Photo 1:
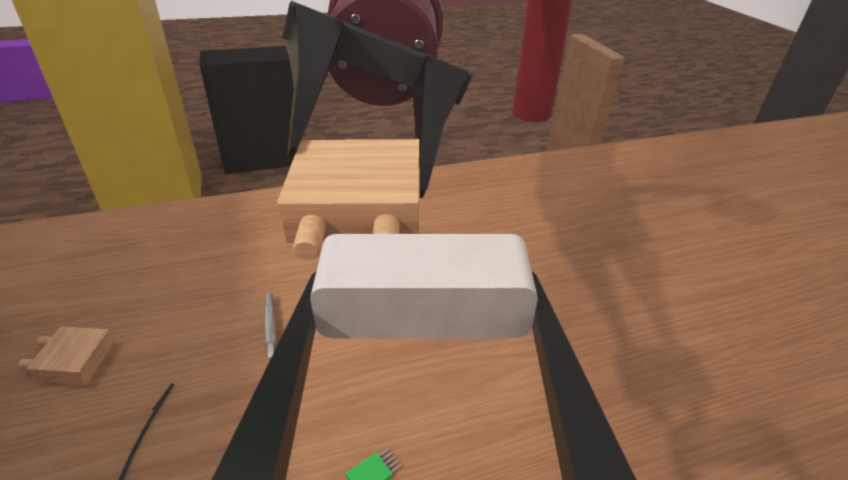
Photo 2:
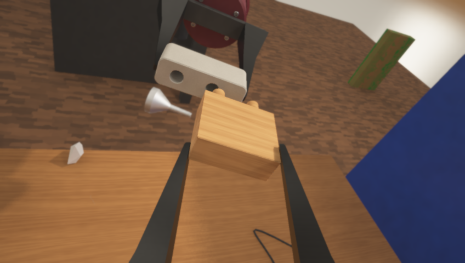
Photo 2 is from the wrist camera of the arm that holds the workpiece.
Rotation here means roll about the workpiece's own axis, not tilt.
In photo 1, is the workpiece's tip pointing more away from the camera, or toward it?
Toward

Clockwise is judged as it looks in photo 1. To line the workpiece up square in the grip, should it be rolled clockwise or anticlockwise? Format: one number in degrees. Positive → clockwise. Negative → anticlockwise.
22

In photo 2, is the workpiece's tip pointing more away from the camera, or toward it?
Away

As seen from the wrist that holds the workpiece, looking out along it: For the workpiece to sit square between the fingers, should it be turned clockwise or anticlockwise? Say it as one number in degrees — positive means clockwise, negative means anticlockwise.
-22

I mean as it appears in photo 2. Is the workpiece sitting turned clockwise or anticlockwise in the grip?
Clockwise
